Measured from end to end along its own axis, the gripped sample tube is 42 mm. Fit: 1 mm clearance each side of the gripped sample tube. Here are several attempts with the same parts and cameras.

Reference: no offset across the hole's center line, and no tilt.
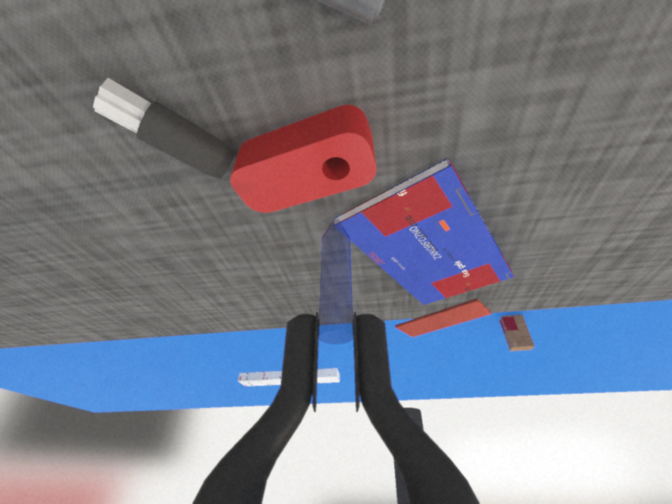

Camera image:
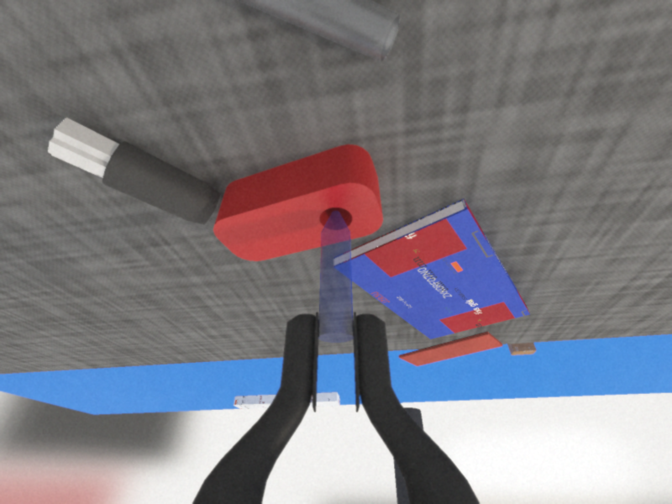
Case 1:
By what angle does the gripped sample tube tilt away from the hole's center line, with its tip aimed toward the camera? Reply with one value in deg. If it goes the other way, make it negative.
6
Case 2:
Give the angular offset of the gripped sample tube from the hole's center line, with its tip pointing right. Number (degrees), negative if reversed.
0
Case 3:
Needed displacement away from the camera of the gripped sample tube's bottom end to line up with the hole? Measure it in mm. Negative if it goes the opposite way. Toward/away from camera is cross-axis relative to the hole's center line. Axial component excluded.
3.3
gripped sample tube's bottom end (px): (335,212)
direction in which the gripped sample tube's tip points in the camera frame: [0.00, -0.86, 0.52]
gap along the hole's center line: 0.3 mm

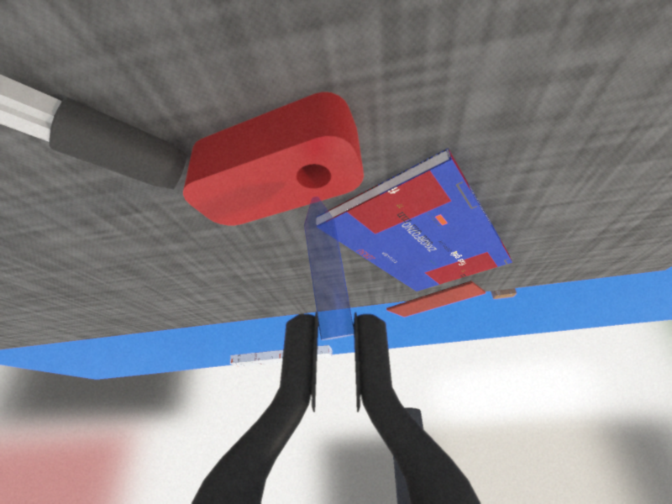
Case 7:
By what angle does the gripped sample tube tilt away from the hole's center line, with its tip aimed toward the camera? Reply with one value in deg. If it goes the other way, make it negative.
12
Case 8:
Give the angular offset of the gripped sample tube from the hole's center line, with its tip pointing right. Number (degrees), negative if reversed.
-6
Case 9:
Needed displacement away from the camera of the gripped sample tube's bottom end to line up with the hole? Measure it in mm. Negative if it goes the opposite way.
0.1
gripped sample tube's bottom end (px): (315,198)
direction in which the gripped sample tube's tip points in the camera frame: [-0.16, -0.94, 0.29]
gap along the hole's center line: 9.0 mm

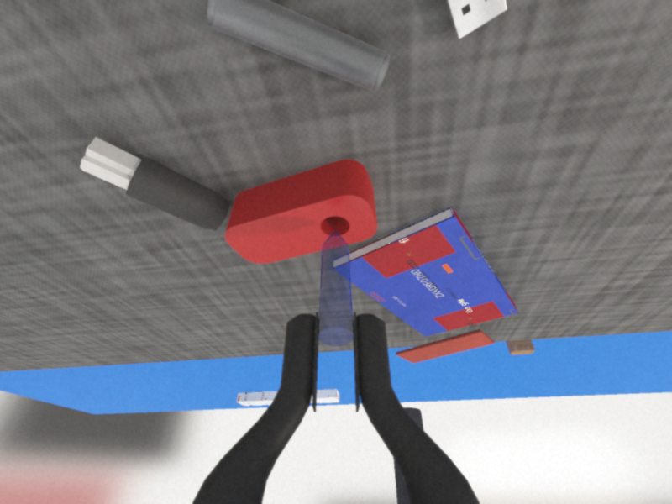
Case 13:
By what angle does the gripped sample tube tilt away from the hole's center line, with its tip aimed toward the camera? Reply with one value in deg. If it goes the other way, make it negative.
-9
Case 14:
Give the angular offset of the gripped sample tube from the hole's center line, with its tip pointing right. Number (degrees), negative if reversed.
0
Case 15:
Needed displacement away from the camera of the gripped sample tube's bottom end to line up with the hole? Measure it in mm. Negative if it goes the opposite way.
4.3
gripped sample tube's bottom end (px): (335,233)
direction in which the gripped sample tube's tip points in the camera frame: [-0.01, -0.69, 0.72]
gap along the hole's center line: 7.2 mm
